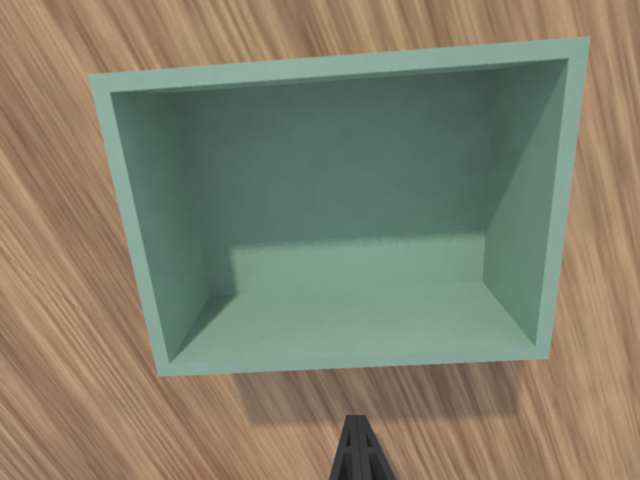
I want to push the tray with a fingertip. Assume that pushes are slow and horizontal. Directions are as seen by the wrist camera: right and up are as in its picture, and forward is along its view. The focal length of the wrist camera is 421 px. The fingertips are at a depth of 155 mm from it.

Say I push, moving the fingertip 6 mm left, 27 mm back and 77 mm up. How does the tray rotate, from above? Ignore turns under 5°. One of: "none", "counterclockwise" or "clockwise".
none

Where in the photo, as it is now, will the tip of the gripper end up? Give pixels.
(342, 213)

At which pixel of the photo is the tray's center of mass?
(339, 203)

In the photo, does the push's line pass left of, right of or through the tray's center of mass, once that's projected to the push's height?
Through it
